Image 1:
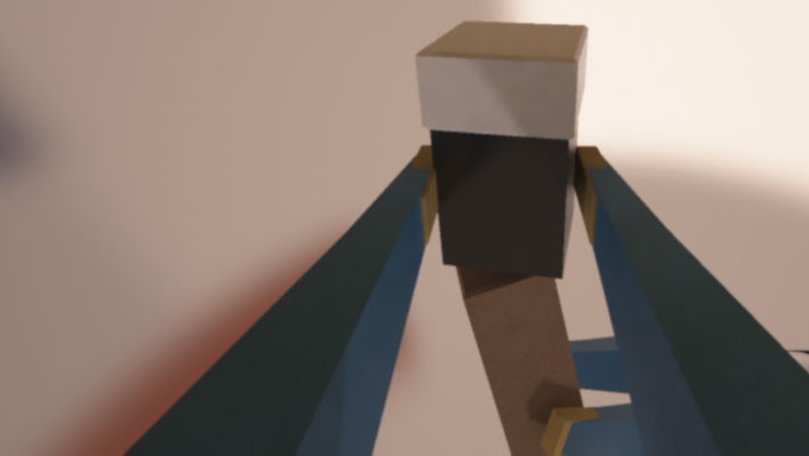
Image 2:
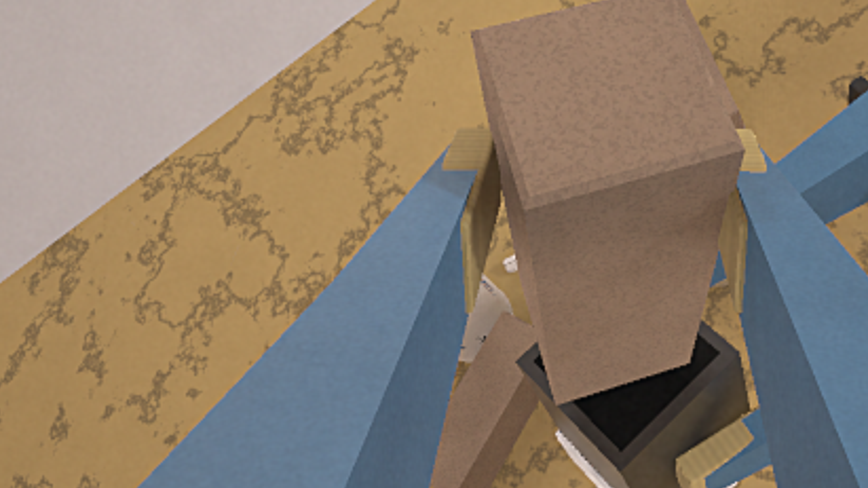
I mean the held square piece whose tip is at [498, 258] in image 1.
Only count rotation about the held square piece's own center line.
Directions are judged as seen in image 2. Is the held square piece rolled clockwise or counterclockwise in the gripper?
counterclockwise
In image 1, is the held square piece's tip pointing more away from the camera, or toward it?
toward
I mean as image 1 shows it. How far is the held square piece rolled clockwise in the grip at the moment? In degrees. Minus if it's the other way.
17.6
